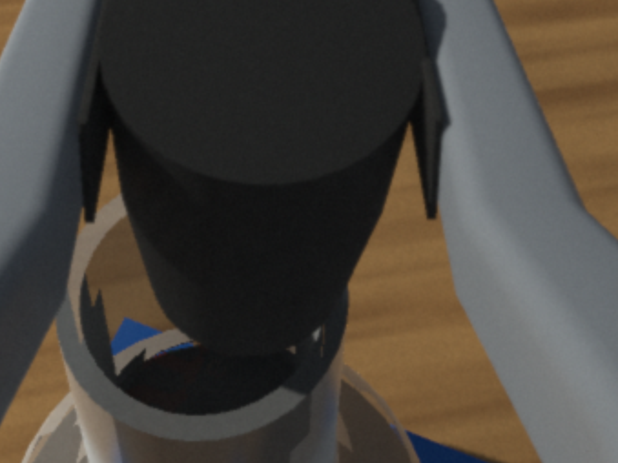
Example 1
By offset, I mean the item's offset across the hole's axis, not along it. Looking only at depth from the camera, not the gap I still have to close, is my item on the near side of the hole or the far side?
It's on the far side.

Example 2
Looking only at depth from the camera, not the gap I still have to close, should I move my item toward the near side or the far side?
Toward the near side.

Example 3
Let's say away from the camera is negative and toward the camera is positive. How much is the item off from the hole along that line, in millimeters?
-1 mm

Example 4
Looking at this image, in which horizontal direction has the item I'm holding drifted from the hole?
To the right.

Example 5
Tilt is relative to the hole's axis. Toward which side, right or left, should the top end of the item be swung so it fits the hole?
left

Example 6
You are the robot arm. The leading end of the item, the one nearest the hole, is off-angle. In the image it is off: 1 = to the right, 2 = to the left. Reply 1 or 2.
2
